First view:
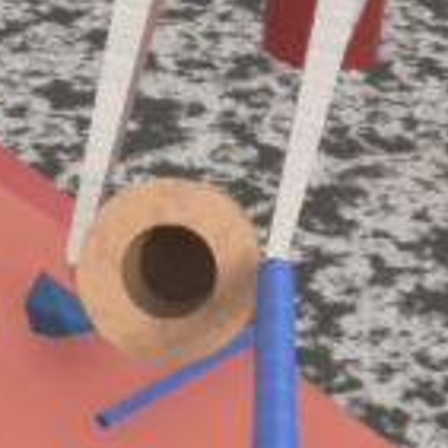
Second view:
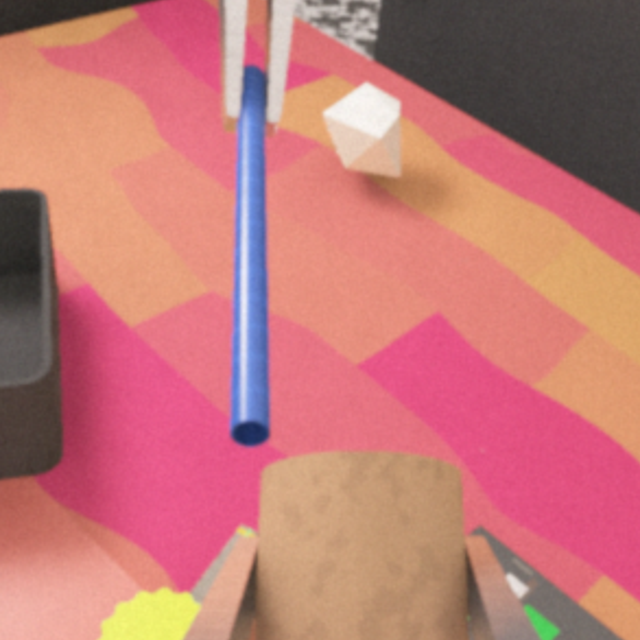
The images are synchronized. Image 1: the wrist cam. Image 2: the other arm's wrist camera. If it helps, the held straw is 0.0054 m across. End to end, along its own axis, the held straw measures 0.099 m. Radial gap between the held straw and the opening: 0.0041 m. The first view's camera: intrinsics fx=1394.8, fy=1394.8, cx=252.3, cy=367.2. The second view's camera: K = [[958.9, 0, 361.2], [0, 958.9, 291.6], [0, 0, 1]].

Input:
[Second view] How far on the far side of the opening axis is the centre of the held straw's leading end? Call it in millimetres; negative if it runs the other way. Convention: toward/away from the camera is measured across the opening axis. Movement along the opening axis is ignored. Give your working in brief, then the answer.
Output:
Tip at (250, 433), opening at (361, 476)
Gap along the axis ≈ 4.9 mm
Pushed straight in, it lands at (248, 470)
Its miss has a component of 4.0 px nearer to the camera
Scale that way ≈ 1.85 px/mm
Offset = 4.0 / 1.85 = 2.2 mm
So: -2.2

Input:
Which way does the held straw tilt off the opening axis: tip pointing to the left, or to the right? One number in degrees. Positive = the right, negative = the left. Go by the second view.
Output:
3

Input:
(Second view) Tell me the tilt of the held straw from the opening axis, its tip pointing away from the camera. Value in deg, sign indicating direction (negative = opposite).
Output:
-26
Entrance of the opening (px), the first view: (169, 271)
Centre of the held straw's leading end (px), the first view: (274, 274)
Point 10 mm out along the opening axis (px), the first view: (164, 275)
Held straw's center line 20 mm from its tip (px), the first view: (274, 353)
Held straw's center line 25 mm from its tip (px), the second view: (250, 307)
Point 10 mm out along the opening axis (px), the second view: (361, 402)
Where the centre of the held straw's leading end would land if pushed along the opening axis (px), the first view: (273, 272)

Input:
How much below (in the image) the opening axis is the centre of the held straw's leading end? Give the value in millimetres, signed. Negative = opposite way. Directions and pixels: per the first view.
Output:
0.0
